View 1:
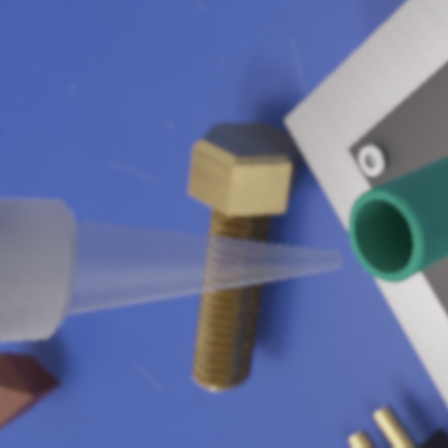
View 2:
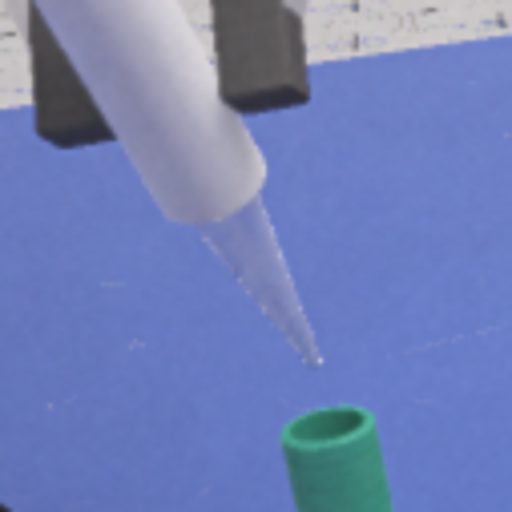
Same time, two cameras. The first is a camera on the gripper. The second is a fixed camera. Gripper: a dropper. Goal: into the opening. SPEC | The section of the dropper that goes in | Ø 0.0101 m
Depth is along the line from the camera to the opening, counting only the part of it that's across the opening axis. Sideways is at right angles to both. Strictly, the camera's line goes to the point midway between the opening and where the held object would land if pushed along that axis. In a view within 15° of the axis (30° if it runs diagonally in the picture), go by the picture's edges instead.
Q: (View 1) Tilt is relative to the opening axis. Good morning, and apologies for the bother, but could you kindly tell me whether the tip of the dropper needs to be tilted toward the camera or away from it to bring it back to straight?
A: Away
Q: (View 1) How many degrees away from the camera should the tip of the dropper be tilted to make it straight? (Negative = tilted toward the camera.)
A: 12°
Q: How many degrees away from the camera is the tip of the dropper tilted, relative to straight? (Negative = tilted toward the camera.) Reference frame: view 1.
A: -12°
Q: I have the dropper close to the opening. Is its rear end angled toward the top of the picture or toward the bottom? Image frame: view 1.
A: Top
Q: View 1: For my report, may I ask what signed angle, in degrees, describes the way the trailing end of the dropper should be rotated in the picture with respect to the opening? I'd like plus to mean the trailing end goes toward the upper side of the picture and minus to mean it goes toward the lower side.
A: -21°
